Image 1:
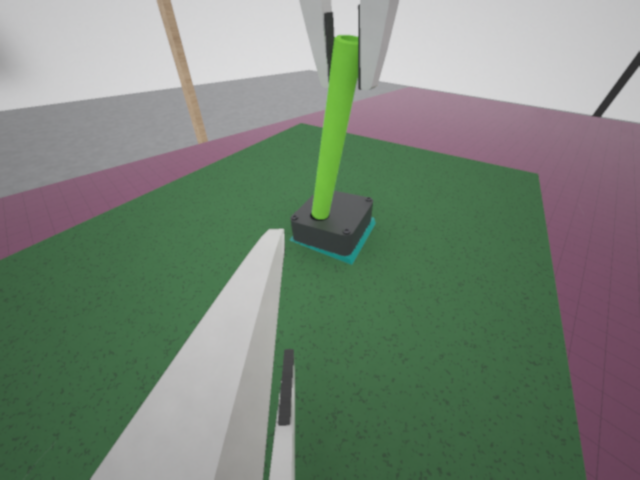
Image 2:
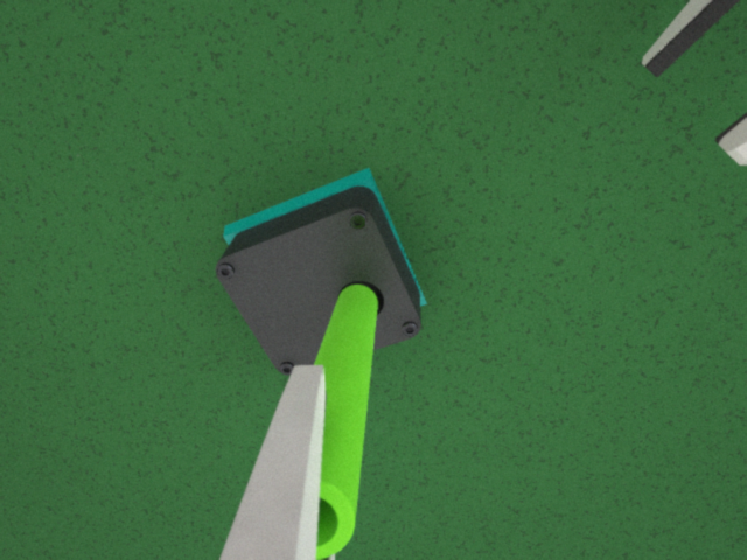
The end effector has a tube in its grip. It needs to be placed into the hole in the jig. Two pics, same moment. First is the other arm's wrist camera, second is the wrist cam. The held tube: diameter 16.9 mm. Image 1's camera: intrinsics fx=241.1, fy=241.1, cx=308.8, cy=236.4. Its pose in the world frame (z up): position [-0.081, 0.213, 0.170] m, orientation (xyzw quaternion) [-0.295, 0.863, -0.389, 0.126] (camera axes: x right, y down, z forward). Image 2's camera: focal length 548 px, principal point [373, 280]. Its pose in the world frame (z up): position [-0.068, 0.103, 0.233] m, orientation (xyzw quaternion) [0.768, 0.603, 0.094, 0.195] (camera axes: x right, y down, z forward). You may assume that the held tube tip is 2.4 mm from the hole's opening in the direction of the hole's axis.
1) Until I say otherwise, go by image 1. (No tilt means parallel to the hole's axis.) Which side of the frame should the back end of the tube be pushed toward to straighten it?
Left
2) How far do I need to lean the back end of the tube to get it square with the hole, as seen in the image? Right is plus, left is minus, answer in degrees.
-9°
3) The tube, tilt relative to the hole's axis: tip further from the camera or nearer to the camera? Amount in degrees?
13° further
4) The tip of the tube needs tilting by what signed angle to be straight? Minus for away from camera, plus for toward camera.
+13°
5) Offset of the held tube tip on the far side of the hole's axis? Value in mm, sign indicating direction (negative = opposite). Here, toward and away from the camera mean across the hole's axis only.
+0.7
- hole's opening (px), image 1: [319, 215]
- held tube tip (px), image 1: [320, 212]
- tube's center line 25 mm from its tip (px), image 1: [323, 193]
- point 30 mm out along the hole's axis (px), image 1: [318, 187]
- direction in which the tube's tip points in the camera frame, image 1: [-0.08, 0.62, 0.78]
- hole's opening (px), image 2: [360, 301]
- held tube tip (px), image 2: [357, 304]
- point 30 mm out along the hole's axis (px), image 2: [354, 343]
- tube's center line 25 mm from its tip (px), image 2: [353, 323]
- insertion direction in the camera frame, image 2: [0.05, -0.49, 0.87]
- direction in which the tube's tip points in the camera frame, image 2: [0.04, -0.24, 0.97]
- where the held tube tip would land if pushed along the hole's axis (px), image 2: [358, 301]
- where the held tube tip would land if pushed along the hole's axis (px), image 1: [320, 214]
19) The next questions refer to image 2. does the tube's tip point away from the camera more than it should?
yes
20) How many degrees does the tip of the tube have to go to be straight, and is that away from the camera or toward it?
16°, toward the camera
